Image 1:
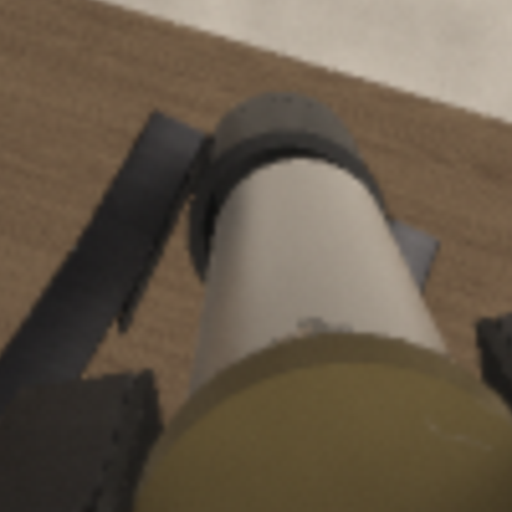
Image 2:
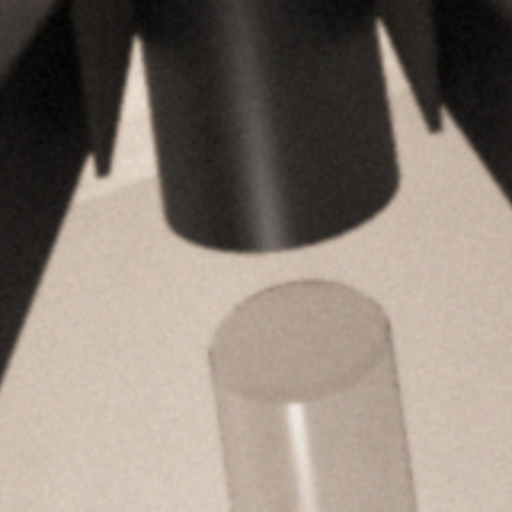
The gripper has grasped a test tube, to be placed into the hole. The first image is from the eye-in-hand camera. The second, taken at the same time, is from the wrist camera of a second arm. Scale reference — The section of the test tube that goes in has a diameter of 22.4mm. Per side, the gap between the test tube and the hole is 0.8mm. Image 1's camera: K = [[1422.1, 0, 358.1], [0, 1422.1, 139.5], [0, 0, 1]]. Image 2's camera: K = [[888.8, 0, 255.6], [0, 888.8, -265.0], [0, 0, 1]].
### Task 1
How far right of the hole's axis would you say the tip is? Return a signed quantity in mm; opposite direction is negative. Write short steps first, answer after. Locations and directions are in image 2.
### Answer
Tip at (298, 329), hole at (281, 186)
Gap along the axis ≈ 18.1 mm
Pushed straight in, it lands at (276, 179)
Its miss has a component of 3.9 px left
Scale that way ≈ 8.25 px/mm
Offset = 3.9 / 8.25 = 0.5 mm
Answer: -0.5
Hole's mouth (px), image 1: (287, 230)
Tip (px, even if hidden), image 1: (300, 243)
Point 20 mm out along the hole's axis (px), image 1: (290, 259)
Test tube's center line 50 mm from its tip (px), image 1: (315, 347)
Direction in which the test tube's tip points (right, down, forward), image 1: [-0.07, -0.12, 0.99]
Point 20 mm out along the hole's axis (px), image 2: (305, 355)
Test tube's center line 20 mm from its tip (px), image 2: (322, 496)
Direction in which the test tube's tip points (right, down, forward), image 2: [-0.15, -0.99, 0.03]
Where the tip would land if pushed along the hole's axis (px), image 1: (296, 218)
